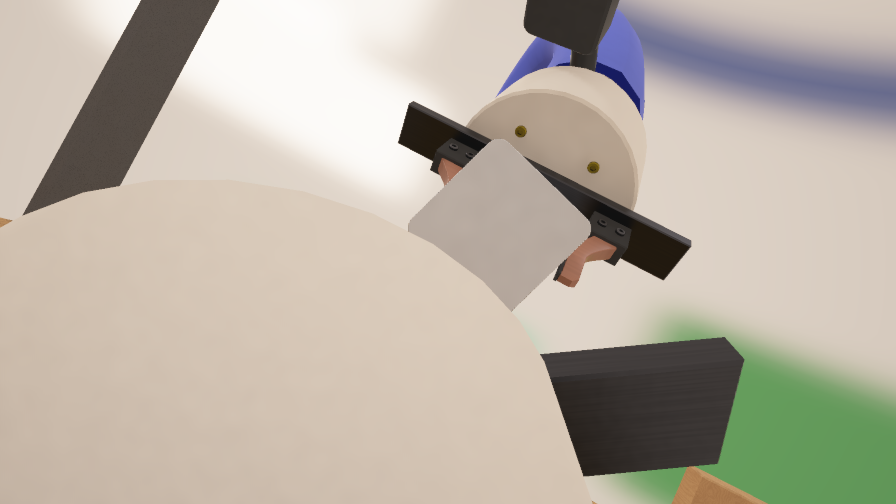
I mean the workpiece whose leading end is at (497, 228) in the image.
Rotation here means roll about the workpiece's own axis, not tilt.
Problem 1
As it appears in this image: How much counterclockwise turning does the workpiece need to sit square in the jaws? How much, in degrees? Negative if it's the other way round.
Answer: 17
